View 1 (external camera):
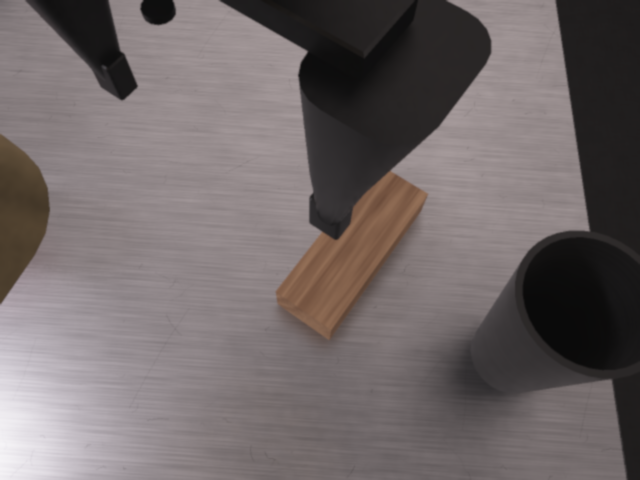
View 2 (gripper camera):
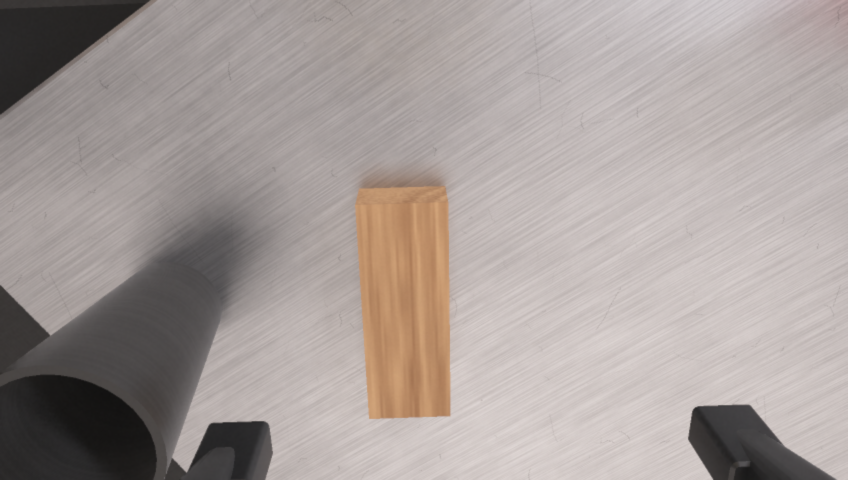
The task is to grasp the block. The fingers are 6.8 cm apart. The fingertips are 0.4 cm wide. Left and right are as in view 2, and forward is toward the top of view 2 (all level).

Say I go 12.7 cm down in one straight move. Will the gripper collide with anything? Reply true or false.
false
